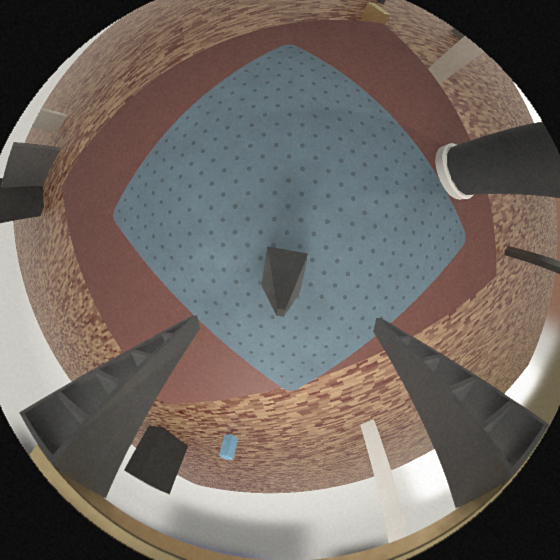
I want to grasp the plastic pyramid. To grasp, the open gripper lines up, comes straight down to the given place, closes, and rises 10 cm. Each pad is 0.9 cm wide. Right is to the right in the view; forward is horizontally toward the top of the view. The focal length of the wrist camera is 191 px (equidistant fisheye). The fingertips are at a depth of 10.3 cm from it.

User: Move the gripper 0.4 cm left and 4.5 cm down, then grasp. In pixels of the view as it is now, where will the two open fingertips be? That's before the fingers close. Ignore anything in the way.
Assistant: [217, 296] and [347, 297]

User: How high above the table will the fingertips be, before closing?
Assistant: 9.2 cm

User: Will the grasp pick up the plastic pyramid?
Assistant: Yes.

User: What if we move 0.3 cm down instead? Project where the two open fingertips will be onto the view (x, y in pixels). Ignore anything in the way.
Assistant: [200, 320] and [372, 322]

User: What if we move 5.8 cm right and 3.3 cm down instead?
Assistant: [295, 303] and [417, 301]

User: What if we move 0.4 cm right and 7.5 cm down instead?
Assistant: [235, 284] and [346, 285]

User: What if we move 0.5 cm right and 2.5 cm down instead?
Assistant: [219, 305] and [366, 307]
